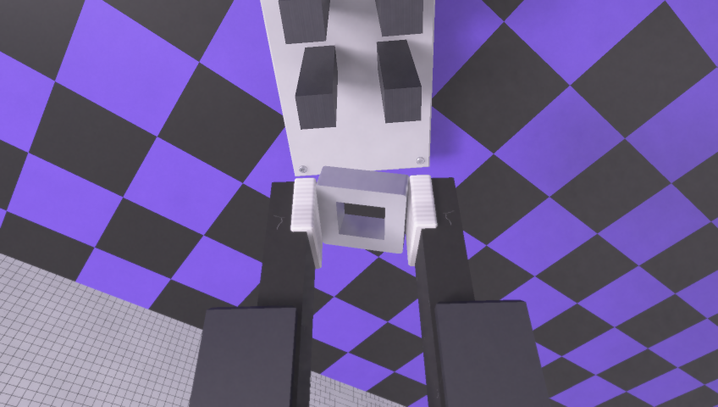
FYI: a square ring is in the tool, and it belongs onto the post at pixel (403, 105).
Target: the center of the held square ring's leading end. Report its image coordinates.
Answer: [366, 200]

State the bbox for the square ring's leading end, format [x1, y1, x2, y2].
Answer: [322, 164, 410, 233]

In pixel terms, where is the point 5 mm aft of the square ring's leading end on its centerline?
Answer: [363, 212]

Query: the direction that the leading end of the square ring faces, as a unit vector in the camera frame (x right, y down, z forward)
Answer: [0.18, -0.71, 0.68]

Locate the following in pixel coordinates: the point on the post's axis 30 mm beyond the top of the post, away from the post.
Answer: [412, 146]

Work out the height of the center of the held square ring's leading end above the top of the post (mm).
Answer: 46.5 mm

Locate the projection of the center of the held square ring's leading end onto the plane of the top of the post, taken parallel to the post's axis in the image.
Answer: [361, 128]

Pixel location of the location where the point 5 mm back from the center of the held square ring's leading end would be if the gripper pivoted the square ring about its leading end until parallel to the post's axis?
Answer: [366, 211]

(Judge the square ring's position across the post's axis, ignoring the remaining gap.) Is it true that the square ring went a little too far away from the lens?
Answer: Yes

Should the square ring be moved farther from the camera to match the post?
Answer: No

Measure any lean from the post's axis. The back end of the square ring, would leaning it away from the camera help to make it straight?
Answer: No

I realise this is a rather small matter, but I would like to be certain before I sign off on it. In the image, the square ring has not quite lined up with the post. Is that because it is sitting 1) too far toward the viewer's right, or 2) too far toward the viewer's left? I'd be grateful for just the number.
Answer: 2

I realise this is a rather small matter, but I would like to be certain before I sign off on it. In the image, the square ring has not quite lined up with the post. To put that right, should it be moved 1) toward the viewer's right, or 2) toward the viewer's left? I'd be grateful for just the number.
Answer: 1

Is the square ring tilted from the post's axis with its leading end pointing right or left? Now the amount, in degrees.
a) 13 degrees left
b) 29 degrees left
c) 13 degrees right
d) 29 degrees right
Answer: c

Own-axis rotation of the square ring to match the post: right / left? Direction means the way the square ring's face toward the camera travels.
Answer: Left

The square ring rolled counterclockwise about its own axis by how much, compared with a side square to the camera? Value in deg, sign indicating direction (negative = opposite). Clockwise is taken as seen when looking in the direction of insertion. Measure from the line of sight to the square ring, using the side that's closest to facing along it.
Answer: 11
